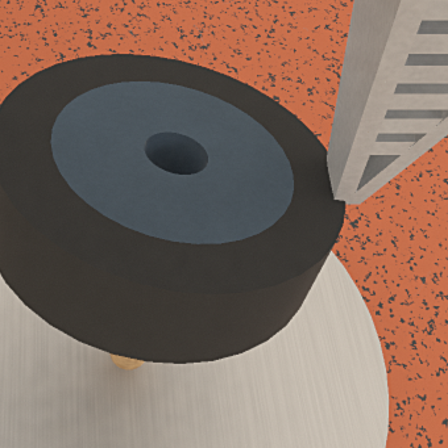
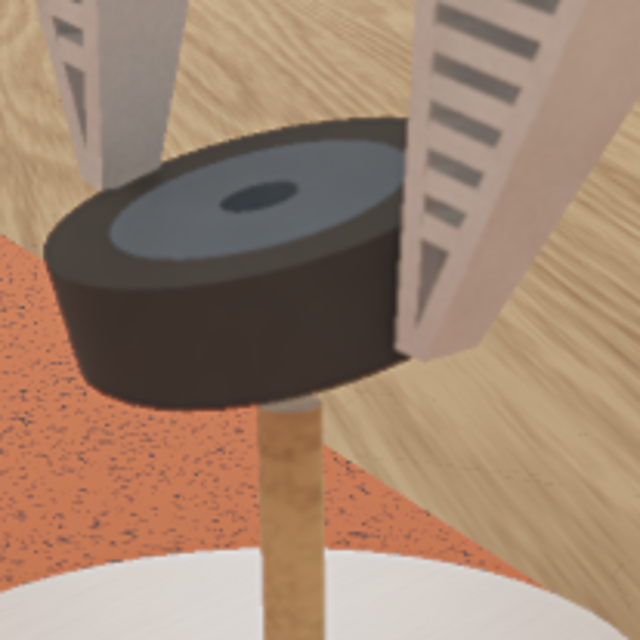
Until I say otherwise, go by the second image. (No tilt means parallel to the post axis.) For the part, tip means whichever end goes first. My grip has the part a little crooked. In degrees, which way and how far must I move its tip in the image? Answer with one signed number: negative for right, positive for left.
12.6°

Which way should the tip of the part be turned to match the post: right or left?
Left

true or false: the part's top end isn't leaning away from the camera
true

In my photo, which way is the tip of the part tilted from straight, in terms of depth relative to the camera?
Away from the camera

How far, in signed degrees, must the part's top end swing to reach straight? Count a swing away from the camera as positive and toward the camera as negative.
+7.0°

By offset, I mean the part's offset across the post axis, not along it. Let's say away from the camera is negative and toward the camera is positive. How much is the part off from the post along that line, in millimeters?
+2 mm

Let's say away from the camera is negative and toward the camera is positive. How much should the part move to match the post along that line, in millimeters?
-2 mm

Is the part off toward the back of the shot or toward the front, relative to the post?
Toward the front
